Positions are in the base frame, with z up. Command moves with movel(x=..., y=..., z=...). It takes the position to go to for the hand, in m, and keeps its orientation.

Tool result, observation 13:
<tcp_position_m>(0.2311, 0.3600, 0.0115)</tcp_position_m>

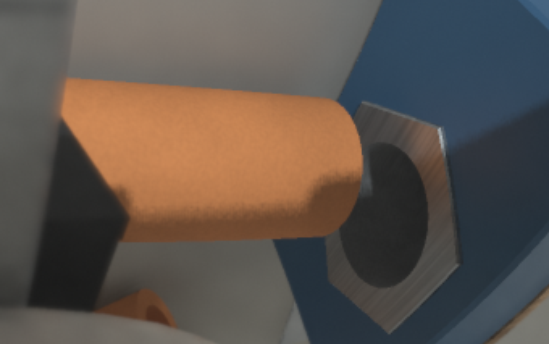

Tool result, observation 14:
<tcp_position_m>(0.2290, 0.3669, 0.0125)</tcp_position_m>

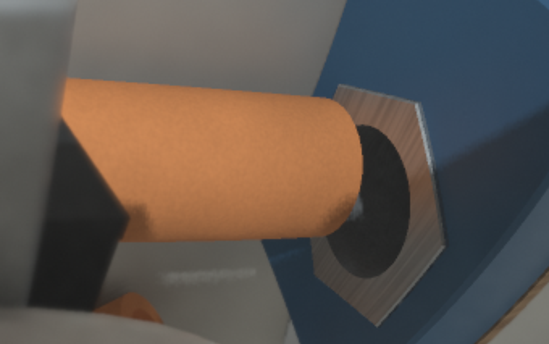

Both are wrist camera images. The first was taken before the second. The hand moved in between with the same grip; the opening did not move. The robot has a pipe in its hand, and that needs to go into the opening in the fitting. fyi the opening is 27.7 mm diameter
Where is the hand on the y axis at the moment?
0.3669
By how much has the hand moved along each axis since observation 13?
(-0.0021, 0.0069, 0.0010)
